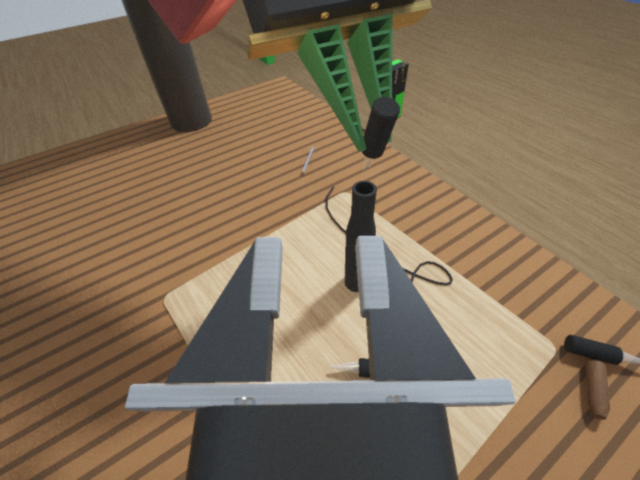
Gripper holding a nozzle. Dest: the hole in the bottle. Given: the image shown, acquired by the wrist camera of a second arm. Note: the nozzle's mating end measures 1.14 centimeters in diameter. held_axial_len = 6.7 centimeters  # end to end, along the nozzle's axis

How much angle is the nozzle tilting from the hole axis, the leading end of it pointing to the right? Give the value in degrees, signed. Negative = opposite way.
-9

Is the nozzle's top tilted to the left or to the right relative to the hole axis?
right

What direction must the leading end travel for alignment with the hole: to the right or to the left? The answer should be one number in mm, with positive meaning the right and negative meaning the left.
0.8

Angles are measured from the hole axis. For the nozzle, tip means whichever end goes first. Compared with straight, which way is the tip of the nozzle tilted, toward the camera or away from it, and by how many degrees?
Away from the camera, 18°

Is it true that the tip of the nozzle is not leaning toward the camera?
Yes

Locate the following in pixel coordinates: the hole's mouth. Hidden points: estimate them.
[364, 188]

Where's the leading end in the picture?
[364, 171]

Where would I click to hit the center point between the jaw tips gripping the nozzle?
[375, 146]

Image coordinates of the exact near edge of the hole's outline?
[364, 194]

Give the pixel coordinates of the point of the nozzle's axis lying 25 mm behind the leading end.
[371, 150]

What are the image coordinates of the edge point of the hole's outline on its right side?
[374, 188]

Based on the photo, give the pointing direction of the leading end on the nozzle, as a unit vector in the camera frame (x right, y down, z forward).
[-0.07, 0.37, 0.93]

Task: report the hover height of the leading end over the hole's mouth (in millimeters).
18.0

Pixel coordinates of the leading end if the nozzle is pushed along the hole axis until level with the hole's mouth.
[363, 188]

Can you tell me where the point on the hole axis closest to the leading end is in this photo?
[365, 170]
